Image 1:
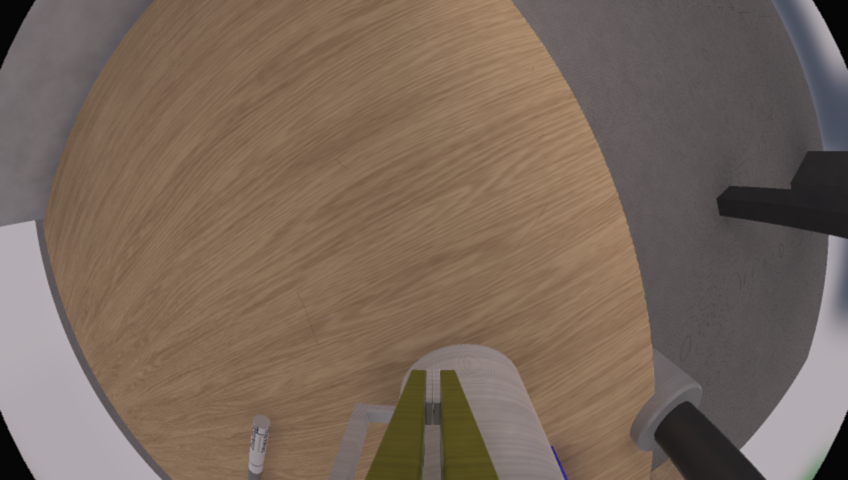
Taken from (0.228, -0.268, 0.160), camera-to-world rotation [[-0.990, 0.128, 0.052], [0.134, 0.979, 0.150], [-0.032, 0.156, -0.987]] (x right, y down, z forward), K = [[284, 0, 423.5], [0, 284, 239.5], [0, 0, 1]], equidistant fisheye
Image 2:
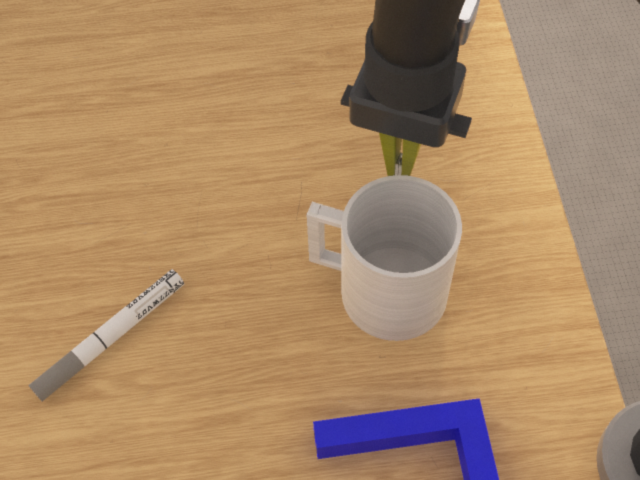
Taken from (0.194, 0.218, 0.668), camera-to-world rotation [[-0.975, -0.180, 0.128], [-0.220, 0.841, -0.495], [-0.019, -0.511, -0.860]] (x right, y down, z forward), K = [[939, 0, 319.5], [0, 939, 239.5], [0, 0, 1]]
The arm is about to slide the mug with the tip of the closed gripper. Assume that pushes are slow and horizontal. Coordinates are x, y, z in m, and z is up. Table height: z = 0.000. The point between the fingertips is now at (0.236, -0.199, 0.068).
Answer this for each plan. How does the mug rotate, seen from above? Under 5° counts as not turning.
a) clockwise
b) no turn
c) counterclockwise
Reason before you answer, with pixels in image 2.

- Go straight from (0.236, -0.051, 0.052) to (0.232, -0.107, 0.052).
Center of mass: (389, 263)
Path: (362, 354) to (381, 286)
The line of the push goes through the center of mass.
That leaves almost no lever to turn it.
Answer: b
